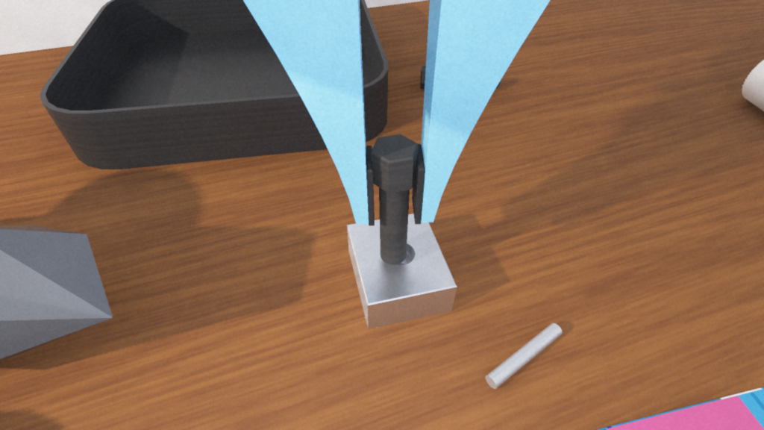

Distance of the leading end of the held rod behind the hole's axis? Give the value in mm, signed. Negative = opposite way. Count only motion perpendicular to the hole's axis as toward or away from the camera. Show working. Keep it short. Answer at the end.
Tip at [393, 256], hole at [400, 253]
Gap along the axis ≈ 1.3 mm
Pushed straight in, it lands at [393, 258]
Its miss has a component of 5.7 px toward the viewer
Scale that way ≈ 2.0 px/mm
Offset = 5.7 / 2.0 = 2.8 mm
Answer: -2.8
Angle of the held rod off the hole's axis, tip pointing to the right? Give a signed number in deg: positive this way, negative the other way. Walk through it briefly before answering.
Tip at [393, 256]
50 mm back along its center line: [394, 153]
If it were straight, that would be at [397, 154]
The difference has a component of 3.1 px to the left
At about 3.27 px/mm, that's 3.1 / 3.27 = 0.9 mm
Its tail end leans asin(0.9 / 50) = 1° that way, so its tip points to the right
Answer: 1
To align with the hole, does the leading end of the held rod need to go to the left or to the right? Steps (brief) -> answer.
Tip at [393, 256], hole at [400, 253]
Gap along the axis ≈ 1.3 mm
Pushed straight in, it lands at [393, 258]
Its miss has a component of 6.9 px to the left
Scale that way ≈ 2.54 px/mm
Offset = 6.9 / 2.54 = 2.7 mm
Answer: right
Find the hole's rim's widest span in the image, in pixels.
29
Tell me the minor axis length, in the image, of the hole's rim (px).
23
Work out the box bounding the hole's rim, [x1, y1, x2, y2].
[385, 242, 415, 265]
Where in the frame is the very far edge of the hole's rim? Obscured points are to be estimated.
[400, 242]
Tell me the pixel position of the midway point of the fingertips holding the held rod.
[393, 212]
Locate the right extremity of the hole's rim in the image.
[415, 254]
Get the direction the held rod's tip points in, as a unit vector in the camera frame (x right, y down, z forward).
[0.01, 0.70, 0.72]
